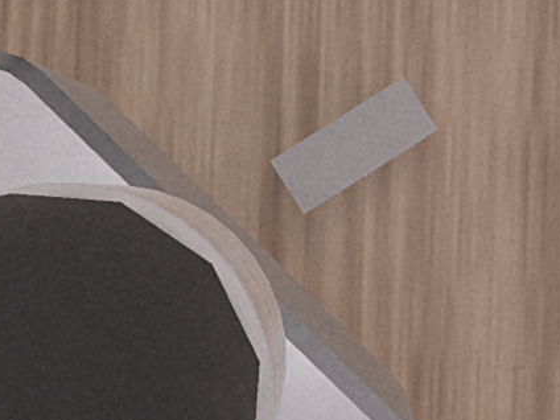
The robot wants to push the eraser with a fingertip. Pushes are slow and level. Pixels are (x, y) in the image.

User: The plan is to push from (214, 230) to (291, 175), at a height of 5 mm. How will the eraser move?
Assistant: It slides along with almost no turn.
